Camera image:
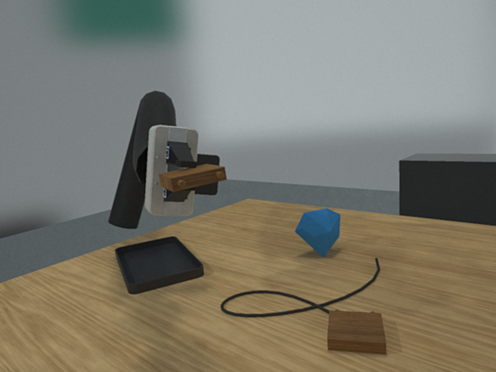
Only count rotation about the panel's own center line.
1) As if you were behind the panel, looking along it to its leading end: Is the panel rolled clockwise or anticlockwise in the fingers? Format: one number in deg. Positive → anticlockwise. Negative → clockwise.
-15
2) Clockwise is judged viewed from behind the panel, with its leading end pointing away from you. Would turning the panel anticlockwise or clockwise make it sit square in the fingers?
Anticlockwise
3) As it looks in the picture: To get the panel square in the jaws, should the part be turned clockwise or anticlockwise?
Clockwise
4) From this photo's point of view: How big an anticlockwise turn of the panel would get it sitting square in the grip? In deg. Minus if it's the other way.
-15
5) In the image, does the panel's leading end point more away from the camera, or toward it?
Toward
